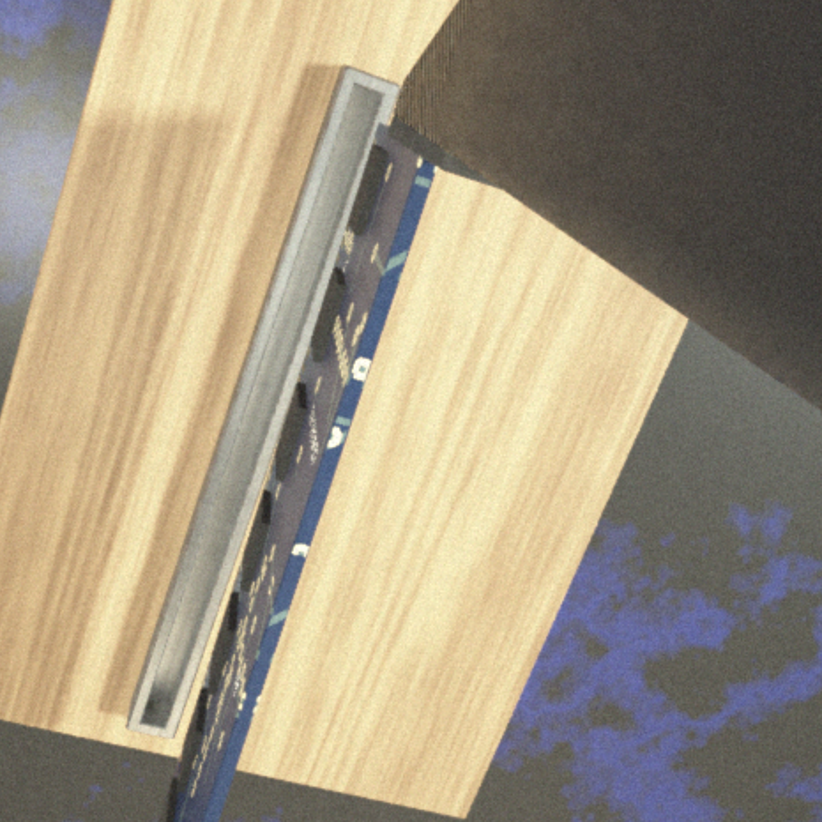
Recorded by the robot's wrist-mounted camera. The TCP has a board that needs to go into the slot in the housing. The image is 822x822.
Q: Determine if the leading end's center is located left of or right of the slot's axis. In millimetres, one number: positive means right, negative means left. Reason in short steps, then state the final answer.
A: Leading end at (267, 496), slot at (251, 435)
Gap along the axis ≈ 14.6 mm
Pushed straight in, it lands at (266, 453)
Its miss has a component of 14.3 px right
Scale that way ≈ 7.05 px/mm
Offset = 14.3 / 7.05 = 2.0 mm
Answer: +2.0

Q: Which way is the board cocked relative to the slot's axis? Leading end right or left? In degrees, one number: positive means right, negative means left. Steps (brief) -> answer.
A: Leading end at (267, 496)
30 mm back along its center line: (262, 621)
If it were straight, that would be at (270, 621)
The difference has a component of 9.0 px left
At about 9.97 px/mm, that's 9.0 / 9.97 = 0.9 mm
Its rear end leans asin(0.9 / 30) = 2° that way, so its leading end points right
Answer: +2

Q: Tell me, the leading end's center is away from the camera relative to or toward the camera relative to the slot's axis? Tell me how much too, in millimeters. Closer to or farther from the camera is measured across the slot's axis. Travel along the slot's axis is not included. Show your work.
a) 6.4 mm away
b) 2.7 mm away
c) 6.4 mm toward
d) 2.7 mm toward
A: Leading end at (267, 496), slot at (251, 435)
Gap along the axis ≈ 14.6 mm
Pushed straight in, it lands at (266, 453)
Its miss has a component of 17.9 px away from the camera
Scale that way ≈ 6.52 px/mm
Offset = 17.9 / 6.52 = 2.7 mm
Answer: b

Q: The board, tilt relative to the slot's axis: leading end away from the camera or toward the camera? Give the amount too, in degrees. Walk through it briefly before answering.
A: If it were straight, the board would be seen about 25° from end-on
It's seen about 25° from end-on
Its rear end leans 25 - 25 = 0°
Answer: 0°
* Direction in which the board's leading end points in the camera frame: [-0.09, -0.30, 0.95]
